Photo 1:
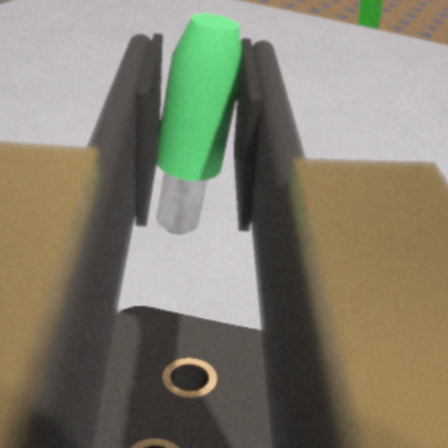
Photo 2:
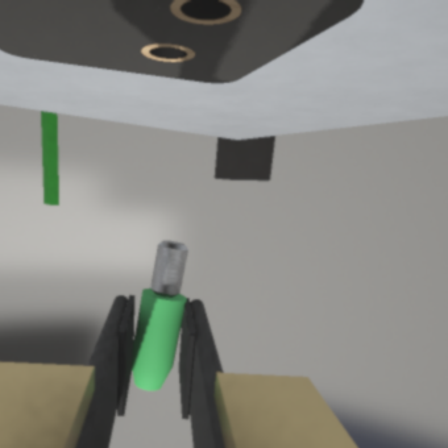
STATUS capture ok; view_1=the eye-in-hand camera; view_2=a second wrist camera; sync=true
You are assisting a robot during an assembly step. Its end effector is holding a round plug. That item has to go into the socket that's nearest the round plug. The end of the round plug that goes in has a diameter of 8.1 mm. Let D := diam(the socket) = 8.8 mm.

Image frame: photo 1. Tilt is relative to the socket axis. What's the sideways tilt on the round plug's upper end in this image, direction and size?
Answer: Right, 7°
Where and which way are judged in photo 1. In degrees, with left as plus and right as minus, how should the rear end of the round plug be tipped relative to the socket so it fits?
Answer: +7°
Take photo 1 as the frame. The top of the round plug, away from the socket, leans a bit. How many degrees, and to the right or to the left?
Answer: 7° to the right
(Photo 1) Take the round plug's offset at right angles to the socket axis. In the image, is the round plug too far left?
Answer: Yes
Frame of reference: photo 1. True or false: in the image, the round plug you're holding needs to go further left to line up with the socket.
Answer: False
